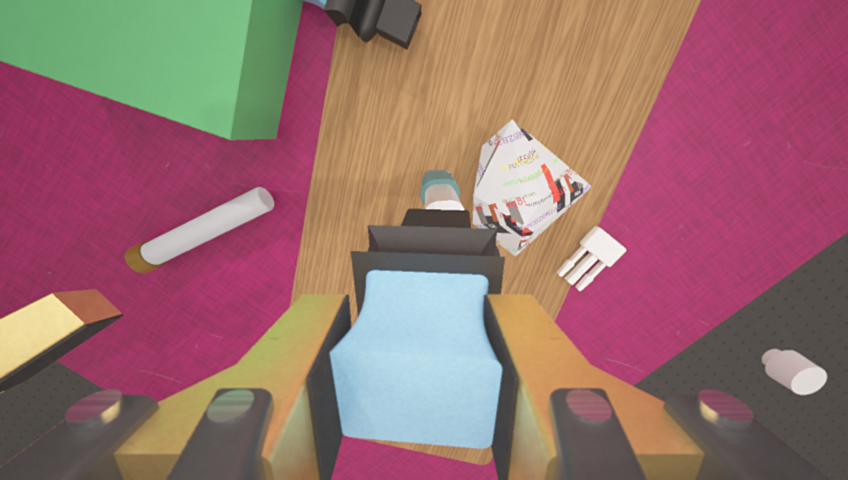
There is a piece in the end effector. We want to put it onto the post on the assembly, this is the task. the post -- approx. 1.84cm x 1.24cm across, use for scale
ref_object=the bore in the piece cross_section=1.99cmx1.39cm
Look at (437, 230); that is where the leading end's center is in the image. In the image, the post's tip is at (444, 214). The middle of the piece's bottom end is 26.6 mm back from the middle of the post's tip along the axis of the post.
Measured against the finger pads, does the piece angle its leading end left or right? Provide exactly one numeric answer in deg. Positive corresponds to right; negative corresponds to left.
5
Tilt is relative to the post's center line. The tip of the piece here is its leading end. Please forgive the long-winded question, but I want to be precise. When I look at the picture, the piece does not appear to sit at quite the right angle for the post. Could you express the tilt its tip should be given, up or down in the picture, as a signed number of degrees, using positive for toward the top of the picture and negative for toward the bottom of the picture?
-7°
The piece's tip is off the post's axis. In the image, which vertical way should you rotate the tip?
Down
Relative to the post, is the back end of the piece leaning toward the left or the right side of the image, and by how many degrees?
Toward the left side, 5 degrees
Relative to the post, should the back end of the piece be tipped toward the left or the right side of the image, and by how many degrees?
Toward the right side, 5 degrees
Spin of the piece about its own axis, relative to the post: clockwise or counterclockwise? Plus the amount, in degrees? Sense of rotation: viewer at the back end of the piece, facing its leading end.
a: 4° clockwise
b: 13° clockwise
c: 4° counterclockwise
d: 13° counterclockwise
a
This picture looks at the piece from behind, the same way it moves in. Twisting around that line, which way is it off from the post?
Clockwise.
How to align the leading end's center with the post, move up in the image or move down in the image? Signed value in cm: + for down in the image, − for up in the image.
-0.01
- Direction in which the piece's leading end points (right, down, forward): [0.09, -0.42, 0.90]
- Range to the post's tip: 15.1 cm
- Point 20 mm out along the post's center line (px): (446, 225)
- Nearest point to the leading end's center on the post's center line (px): (447, 230)
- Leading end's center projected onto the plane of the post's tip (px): (436, 214)
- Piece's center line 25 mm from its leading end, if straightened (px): (440, 253)
